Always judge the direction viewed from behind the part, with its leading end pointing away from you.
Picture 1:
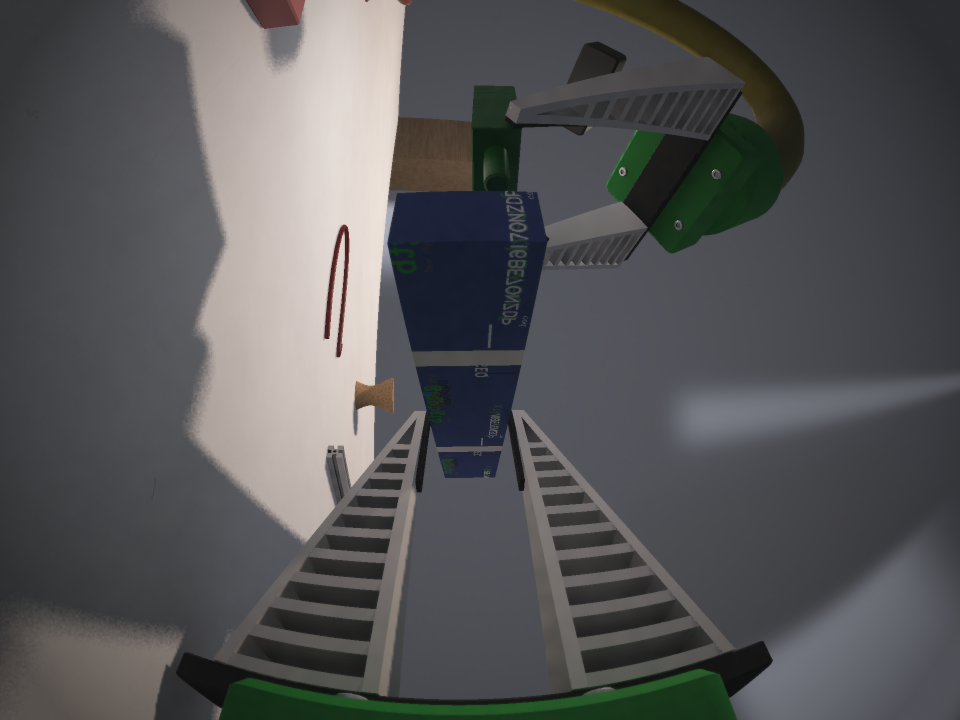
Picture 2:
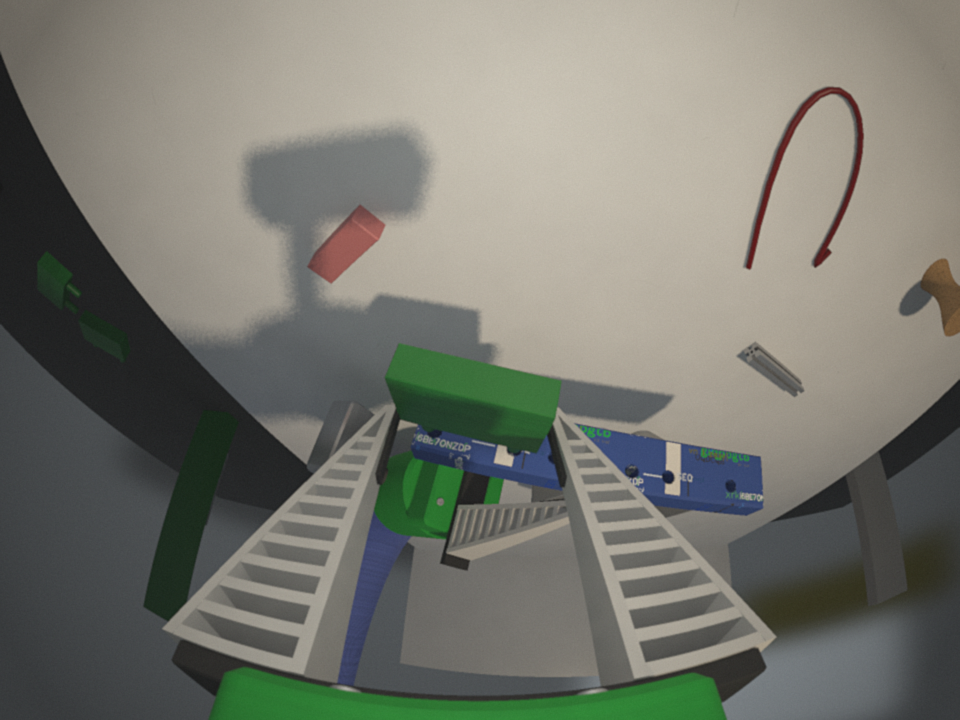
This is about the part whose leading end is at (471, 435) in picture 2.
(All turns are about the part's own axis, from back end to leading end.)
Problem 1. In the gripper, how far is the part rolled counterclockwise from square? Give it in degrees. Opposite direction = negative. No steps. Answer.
-13.6
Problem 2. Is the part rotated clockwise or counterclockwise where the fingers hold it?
clockwise
